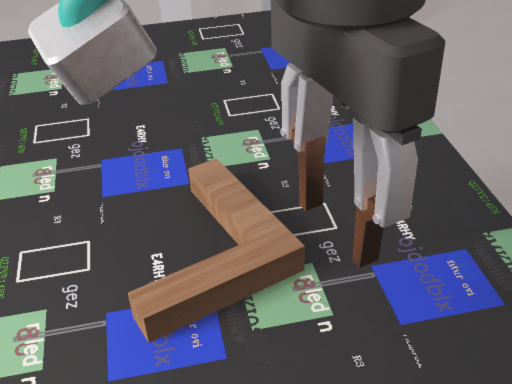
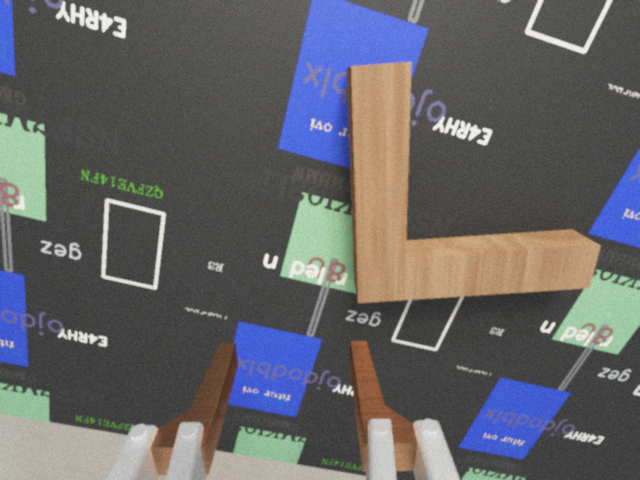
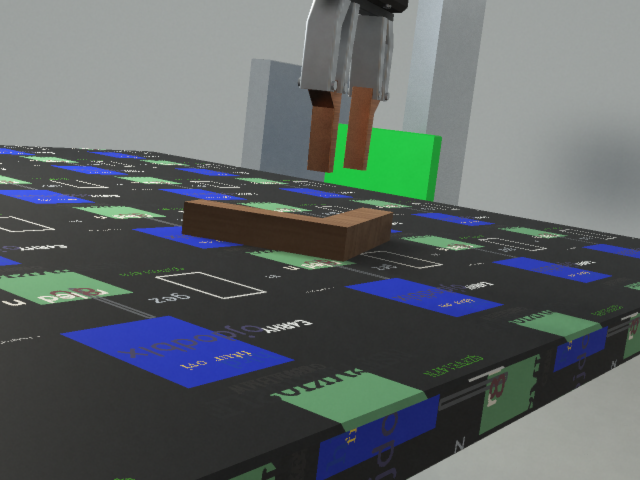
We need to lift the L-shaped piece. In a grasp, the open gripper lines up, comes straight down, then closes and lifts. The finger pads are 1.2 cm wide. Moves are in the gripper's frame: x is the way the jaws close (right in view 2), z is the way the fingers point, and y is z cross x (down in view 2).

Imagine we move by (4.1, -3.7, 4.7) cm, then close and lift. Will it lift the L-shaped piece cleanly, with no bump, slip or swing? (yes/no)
yes
